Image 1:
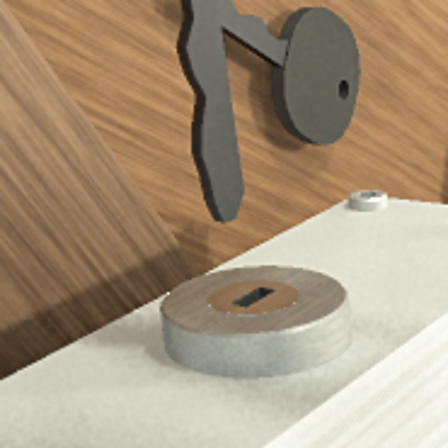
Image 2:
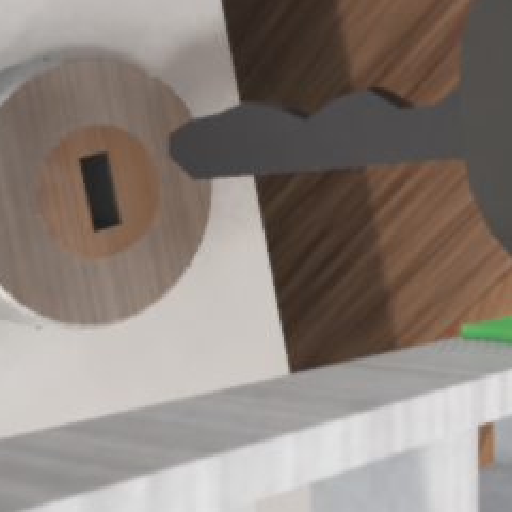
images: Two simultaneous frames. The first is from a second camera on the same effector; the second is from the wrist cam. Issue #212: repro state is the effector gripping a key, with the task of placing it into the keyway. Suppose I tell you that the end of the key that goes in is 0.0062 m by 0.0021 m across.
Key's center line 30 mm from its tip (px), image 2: (440, 119)
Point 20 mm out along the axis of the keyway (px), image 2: (254, 190)
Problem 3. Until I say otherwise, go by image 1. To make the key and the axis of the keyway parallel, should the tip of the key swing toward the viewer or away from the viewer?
Toward
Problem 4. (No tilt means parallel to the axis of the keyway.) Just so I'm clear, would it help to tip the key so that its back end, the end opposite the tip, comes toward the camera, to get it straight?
No
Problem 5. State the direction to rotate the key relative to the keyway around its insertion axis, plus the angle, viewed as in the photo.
counterclockwise, 10.9°
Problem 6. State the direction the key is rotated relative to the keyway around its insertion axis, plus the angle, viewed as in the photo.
clockwise, 10.9°
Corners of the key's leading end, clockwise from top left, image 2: (167, 135), (189, 134), (190, 155), (169, 156)
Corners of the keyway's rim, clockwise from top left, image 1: (228, 304), (259, 287), (276, 290), (246, 308)
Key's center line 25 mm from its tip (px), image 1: (197, 31)
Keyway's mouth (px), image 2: (100, 191)
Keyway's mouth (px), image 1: (253, 297)
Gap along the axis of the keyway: 12 mm
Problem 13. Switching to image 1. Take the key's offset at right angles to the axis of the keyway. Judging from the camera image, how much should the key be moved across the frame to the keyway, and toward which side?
2 mm toward the right
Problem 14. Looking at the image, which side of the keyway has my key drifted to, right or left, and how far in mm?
Left, 2 mm
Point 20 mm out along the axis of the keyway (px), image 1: (236, 150)
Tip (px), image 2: (179, 145)
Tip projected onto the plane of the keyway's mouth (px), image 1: (235, 307)
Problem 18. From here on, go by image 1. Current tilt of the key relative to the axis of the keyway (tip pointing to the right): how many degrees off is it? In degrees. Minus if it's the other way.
1.6
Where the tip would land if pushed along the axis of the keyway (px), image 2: (91, 148)
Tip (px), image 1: (224, 219)
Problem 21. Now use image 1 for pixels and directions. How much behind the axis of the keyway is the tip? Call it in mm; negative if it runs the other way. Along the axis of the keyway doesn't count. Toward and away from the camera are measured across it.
-3
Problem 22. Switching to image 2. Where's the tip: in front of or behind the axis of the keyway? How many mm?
In front, 1 mm
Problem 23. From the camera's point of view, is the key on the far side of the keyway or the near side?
The near side
